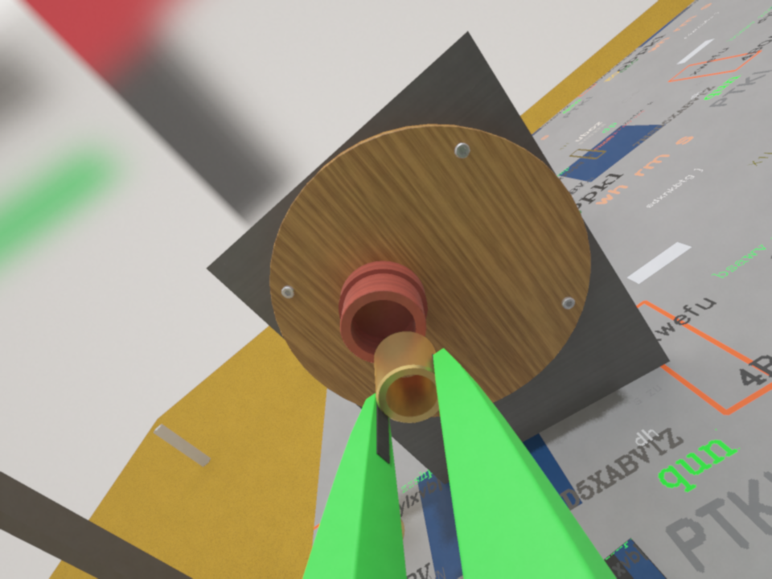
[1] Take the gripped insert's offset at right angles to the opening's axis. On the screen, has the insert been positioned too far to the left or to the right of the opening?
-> It has been positioned too far to the right.
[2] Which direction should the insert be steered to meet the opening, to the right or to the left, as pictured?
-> It should be steered to the left.
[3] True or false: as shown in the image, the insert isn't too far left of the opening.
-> True
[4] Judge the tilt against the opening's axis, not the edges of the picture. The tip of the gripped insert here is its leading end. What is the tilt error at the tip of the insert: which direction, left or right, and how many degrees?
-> Left, 3°
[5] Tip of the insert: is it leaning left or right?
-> Left.
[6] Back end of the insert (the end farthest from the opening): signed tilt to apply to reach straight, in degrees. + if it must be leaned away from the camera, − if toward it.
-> 2°
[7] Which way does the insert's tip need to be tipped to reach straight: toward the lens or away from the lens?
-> Toward the lens, by 2°.
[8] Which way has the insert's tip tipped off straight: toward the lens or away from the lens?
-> Away from the lens, by 2°.
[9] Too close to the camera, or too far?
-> Too far.
